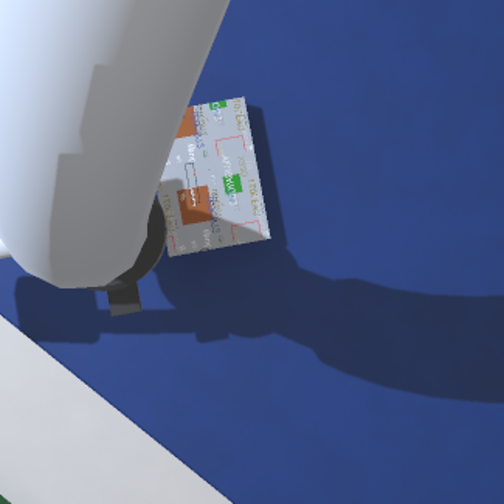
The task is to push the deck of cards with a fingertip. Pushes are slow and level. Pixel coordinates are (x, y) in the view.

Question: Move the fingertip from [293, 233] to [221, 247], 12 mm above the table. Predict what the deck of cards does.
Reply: It slides, and turns clockwise by about 25° (seen from above).
